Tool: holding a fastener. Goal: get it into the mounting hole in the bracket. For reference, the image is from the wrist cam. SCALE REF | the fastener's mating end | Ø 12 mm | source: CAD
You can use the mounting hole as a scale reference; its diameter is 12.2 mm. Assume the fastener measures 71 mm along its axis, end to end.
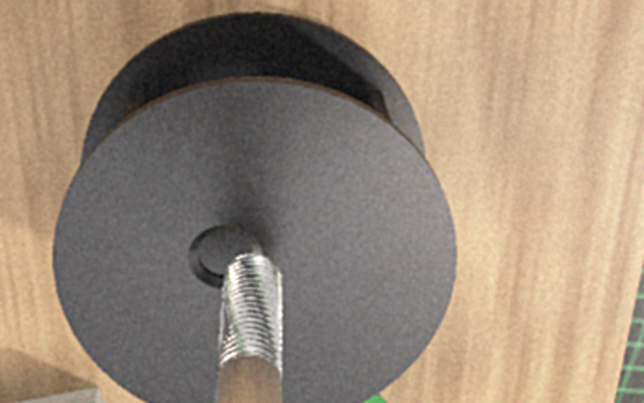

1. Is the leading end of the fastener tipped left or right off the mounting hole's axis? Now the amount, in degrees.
1° right
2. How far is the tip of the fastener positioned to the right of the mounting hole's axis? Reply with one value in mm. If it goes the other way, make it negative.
5.9
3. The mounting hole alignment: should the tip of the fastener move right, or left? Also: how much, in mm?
5.9 mm left
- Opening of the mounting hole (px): (225, 257)
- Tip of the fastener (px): (252, 276)
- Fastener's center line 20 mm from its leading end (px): (250, 328)
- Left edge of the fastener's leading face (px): (225, 275)
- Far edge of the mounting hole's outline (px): (225, 281)
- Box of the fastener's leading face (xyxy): [225, 252, 279, 299]
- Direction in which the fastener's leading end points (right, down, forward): [0.03, -0.50, 0.87]
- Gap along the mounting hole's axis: 7.3 mm
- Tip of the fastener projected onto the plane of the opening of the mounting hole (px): (252, 258)
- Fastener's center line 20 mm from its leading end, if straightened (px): (253, 329)
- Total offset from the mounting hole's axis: 5.9 mm
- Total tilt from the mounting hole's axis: 2°
